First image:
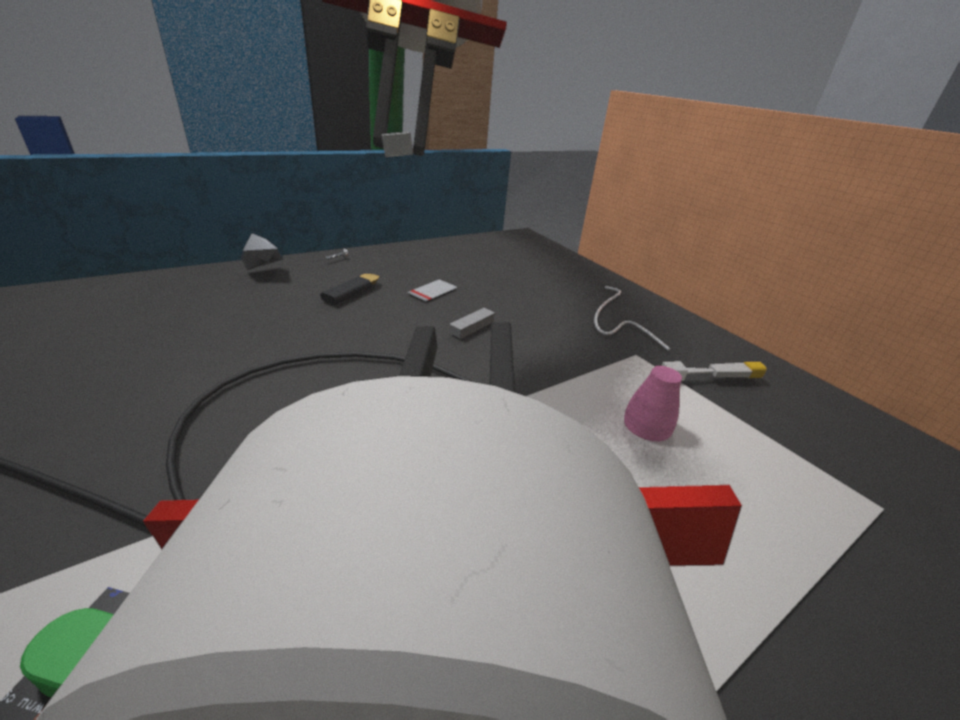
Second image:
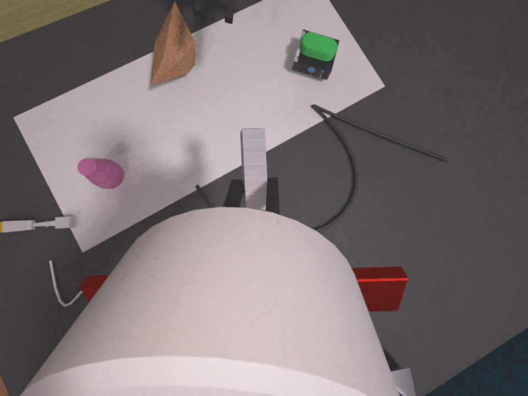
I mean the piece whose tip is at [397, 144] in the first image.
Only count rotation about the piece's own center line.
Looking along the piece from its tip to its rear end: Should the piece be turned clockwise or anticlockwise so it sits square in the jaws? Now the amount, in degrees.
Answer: Clockwise, 15.7 deg
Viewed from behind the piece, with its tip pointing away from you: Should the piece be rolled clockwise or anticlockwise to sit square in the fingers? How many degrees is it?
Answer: Anticlockwise, 15.7 deg
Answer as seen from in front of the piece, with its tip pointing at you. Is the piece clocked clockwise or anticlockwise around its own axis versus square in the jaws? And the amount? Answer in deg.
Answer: Anticlockwise, 15.7 deg
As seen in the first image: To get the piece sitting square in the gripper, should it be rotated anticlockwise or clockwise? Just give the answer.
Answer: Clockwise
